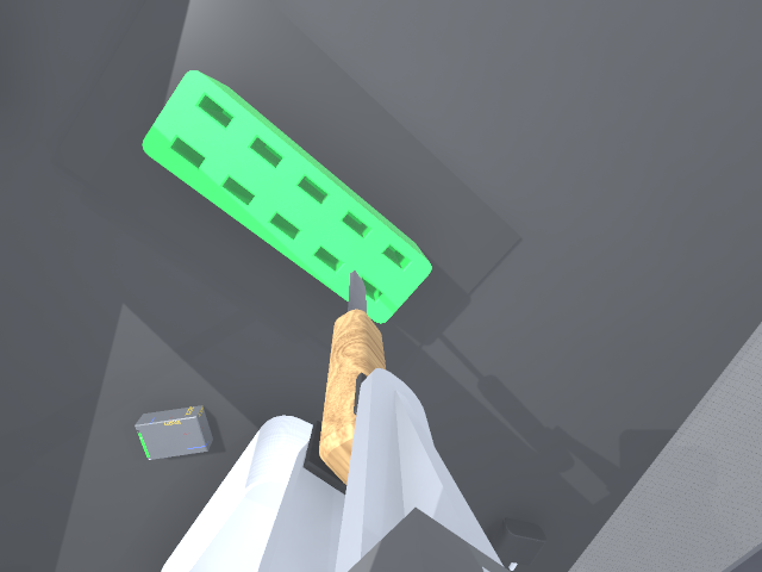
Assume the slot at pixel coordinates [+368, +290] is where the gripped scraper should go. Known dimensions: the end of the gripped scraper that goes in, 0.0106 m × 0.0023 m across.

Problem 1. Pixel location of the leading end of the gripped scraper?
[357, 275]
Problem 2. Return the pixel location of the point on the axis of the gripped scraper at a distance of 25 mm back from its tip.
[357, 292]
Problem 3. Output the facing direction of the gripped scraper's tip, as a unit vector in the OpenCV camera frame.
[-0.06, -0.34, 0.94]
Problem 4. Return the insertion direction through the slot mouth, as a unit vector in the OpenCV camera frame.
[-0.09, -0.33, 0.94]
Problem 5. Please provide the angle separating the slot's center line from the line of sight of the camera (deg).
20
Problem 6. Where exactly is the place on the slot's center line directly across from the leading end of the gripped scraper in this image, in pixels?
[369, 293]
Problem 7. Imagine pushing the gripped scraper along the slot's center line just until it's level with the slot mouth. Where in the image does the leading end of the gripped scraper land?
[357, 272]
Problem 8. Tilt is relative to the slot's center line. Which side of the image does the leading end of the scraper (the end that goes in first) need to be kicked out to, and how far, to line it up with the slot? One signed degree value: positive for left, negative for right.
2°
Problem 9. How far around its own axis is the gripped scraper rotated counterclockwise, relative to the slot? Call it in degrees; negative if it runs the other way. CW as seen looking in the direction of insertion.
-16
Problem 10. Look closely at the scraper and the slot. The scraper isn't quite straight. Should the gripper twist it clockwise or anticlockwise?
anticlockwise
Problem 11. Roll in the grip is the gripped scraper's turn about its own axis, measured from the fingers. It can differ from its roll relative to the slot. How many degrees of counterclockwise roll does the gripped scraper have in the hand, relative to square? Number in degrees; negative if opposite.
-16
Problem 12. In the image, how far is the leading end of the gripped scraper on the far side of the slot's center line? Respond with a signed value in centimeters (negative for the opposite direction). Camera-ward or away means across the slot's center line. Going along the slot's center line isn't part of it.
-1.08
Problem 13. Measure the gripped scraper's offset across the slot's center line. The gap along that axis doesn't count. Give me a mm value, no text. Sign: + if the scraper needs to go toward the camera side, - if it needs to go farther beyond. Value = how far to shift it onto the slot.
-10.8
